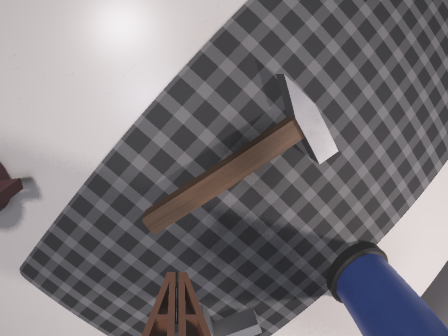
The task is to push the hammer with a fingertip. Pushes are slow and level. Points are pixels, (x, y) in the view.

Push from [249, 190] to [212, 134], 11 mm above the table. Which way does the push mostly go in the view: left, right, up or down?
up

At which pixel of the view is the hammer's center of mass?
[298, 129]

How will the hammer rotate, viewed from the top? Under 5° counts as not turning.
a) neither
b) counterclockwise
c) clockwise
c
